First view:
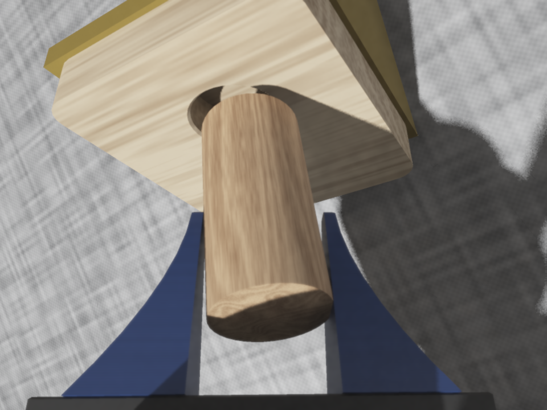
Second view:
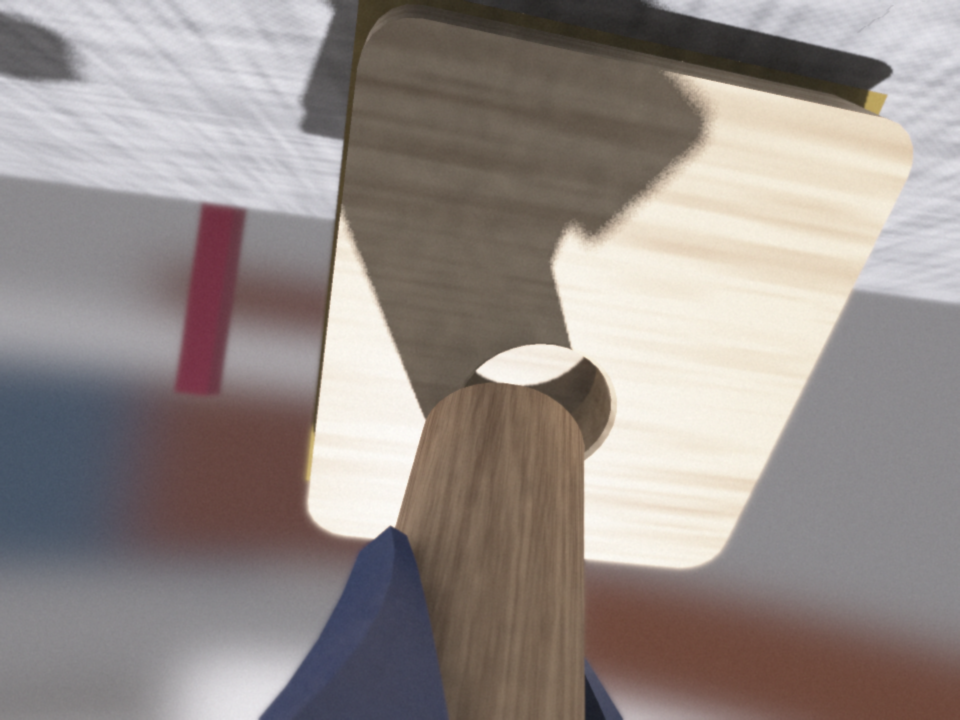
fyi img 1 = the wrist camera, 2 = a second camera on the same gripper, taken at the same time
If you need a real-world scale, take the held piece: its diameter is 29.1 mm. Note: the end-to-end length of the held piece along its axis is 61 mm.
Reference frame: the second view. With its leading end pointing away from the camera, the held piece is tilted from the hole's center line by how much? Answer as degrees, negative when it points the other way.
-1
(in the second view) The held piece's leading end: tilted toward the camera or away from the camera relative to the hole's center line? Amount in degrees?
1° toward
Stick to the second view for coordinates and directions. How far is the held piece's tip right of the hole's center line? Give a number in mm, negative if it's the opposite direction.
-7.2
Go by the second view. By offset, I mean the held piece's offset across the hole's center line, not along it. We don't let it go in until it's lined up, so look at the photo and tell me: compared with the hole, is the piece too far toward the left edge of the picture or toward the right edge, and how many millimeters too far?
Toward the left edge, 7.2 mm
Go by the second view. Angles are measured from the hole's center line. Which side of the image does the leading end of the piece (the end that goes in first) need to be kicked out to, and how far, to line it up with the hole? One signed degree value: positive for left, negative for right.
11°
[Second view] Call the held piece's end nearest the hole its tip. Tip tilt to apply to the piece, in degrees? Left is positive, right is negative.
+11°
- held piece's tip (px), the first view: [250, 131]
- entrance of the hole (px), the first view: [236, 118]
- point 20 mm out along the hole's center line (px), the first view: [234, 171]
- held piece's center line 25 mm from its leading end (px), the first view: [257, 195]
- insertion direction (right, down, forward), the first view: [-0.01, -0.87, 0.49]
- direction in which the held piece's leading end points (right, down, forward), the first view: [-0.11, -0.78, 0.62]
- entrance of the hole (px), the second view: [535, 414]
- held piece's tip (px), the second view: [502, 449]
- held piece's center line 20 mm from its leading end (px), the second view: [490, 533]
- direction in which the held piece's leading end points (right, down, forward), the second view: [0.11, -0.55, 0.83]
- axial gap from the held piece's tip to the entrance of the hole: 9.3 mm
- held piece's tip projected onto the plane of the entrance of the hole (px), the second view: [497, 418]
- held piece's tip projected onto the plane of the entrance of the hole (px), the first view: [250, 107]
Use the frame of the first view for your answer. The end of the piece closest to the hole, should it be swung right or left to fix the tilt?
It should be swung right.
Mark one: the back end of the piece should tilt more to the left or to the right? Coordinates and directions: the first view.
left
